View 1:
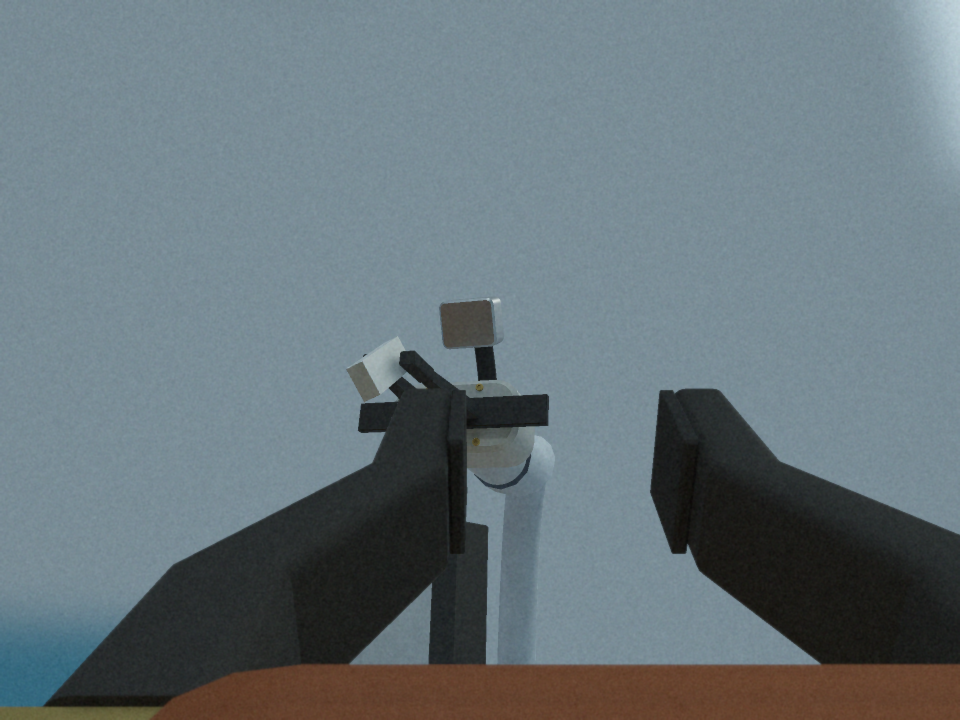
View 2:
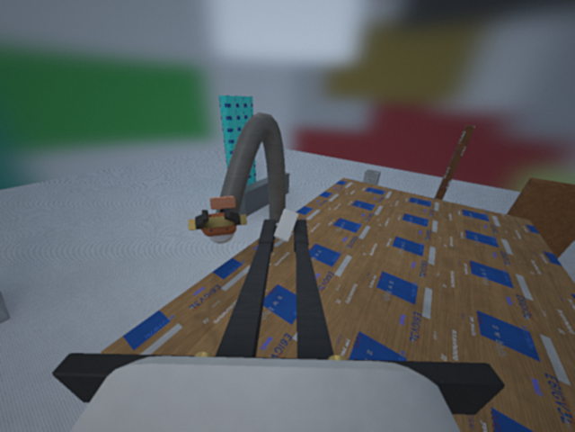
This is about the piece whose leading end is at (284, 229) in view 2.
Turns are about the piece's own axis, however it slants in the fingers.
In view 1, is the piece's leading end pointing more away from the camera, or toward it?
toward

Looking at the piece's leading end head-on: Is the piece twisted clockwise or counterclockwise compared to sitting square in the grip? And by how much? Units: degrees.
20° counterclockwise

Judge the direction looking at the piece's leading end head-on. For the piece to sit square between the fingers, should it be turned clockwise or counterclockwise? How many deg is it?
20° clockwise
